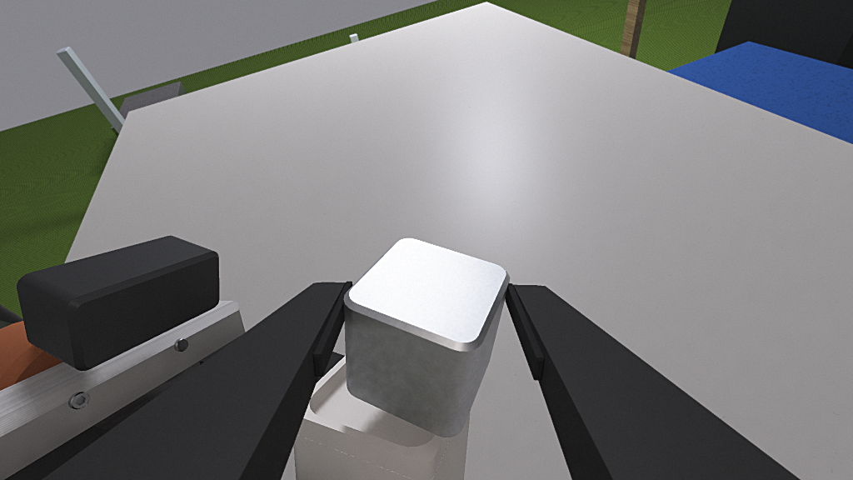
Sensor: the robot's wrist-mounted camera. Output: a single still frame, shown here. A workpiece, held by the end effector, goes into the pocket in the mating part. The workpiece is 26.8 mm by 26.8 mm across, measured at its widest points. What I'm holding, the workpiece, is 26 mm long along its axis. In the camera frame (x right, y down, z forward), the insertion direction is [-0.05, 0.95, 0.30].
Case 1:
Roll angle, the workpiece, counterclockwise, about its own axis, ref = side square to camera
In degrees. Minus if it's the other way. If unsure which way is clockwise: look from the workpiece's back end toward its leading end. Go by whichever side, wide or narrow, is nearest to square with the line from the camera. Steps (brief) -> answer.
Across its leading end, its midline runs from [374, 351] to [472, 392]
Square to the camera, that would run from [368, 364] to [475, 378]
So it's rolled about 19° clockwise
Answer: -19

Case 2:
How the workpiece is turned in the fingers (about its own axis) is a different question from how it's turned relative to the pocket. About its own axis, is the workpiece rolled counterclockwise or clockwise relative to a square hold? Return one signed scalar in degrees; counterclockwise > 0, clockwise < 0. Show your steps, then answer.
Across its leading end, its midline runs from [374, 351] to [472, 392]
Square in the fingers, that would run from [367, 367] to [475, 375]
So it's rolled about 23° clockwise
Answer: -23

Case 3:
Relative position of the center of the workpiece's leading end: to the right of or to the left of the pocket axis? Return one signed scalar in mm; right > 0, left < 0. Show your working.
Leading end at [421, 371], pocket at [390, 387]
Gap along the axis ≈ 6.7 mm
Pushed straight in, it lands at [420, 395]
Its miss has a component of 30.2 px right
Scale that way ≈ 4.19 px/mm
Offset = 30.2 / 4.19 = 7.2 mm
Answer: 7.2

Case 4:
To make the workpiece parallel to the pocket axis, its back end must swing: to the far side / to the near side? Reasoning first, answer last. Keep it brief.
If it were straight, the workpiece would be seen about 54° from end-on
It's seen about 40° from end-on
Its back end leans 54 - 40 = 14° to the near side, so its leading end points to the far side
Answer: far side

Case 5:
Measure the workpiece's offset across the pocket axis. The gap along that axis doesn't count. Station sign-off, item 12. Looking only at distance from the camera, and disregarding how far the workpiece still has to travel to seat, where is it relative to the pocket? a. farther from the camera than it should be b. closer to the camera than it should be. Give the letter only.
b
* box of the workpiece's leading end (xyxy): [345, 319, 488, 440]
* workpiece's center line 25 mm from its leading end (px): [431, 287]
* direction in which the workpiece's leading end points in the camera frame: [-0.08, 0.84, 0.54]
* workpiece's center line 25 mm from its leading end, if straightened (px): [426, 270]
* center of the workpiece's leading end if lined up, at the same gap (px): [391, 363]
